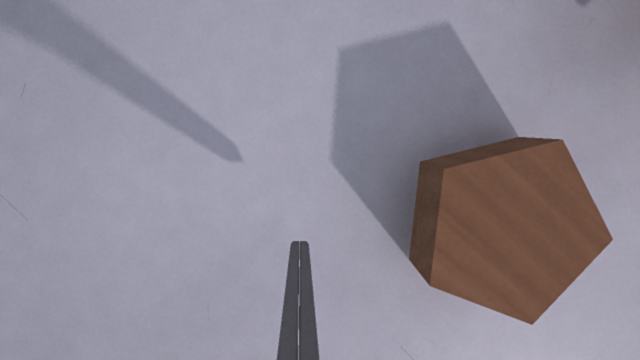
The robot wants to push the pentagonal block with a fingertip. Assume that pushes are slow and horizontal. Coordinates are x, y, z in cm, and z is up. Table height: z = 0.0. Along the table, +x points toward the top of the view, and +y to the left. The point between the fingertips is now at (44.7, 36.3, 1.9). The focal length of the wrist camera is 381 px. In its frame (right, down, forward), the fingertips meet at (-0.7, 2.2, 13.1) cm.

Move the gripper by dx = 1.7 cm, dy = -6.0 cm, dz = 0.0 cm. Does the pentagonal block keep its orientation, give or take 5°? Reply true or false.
false

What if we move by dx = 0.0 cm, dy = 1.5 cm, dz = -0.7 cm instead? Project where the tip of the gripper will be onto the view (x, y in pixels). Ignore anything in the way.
(257, 238)
